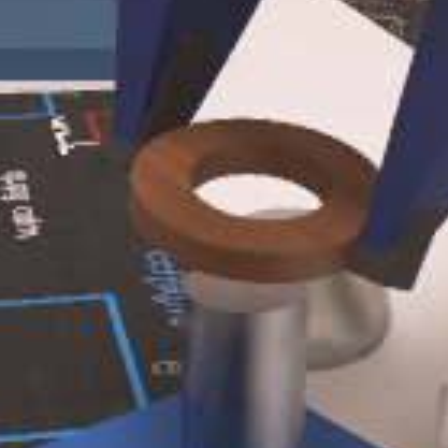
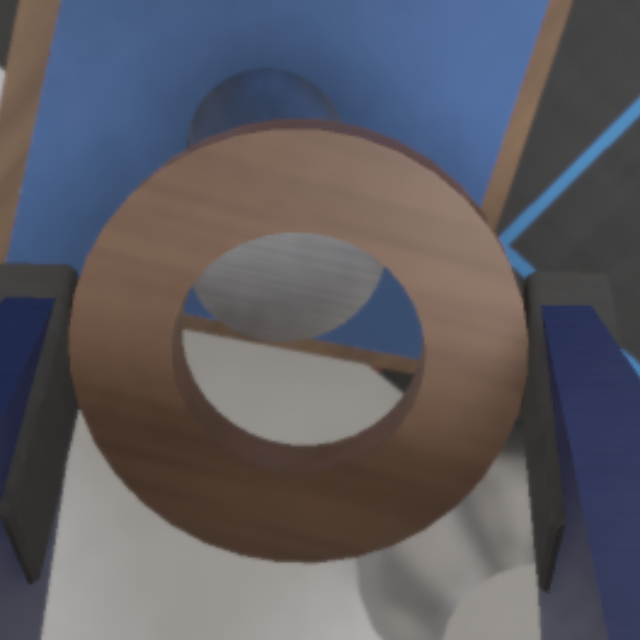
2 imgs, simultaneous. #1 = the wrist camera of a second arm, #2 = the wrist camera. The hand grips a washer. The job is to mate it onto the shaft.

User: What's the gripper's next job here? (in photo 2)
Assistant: Tilt the washer's rear end 8° to the right and 8° away from the viewer, pivoting on its leading end. Move the washer 4 mm toward the viewer. Then push it straight on.
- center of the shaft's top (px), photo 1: (246, 285)
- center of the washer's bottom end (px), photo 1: (257, 211)
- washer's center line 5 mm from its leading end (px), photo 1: (259, 187)
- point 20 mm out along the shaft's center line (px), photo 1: (248, 180)
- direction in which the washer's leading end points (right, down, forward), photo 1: [-0.11, 0.85, 0.51]
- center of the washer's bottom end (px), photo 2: (302, 333)
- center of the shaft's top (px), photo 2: (287, 251)
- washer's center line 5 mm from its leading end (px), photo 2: (299, 350)
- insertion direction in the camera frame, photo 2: [-0.15, -0.32, 0.94]
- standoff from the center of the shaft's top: 13 mm
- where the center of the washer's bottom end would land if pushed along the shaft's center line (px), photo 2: (292, 282)
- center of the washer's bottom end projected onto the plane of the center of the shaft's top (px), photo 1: (255, 277)
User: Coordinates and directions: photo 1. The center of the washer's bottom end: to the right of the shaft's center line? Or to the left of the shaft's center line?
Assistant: right
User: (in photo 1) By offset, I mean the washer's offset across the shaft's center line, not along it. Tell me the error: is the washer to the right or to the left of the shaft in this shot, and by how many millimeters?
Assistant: To the right, 2 millimeters
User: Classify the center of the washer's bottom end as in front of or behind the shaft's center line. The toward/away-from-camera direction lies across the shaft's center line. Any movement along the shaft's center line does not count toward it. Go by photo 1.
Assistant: behind
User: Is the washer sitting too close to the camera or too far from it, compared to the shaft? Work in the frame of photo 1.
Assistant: Too far
